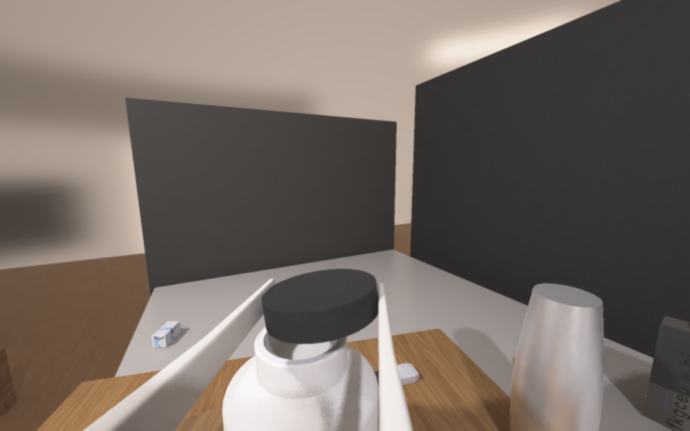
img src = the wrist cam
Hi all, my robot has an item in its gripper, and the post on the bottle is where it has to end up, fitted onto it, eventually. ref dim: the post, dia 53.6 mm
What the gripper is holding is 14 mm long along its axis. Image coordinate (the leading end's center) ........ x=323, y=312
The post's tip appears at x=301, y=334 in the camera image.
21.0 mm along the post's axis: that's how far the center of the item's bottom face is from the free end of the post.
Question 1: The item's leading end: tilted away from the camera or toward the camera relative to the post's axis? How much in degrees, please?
toward, 4.5°

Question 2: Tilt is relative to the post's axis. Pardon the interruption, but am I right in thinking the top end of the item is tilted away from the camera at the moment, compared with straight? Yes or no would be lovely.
Yes

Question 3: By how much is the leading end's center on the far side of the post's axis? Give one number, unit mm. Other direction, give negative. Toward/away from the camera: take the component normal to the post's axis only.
-14.3

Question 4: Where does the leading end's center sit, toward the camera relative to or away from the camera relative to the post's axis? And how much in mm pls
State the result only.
toward, 14.3 mm
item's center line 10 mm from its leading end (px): x=321, y=294
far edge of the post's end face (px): x=302, y=312
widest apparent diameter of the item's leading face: 115 px
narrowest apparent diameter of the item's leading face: 50 px
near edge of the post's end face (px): x=300, y=364
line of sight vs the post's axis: 57.8°
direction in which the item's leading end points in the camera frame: [0.12, 0.99, 0.10]
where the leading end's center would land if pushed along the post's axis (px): x=324, y=348
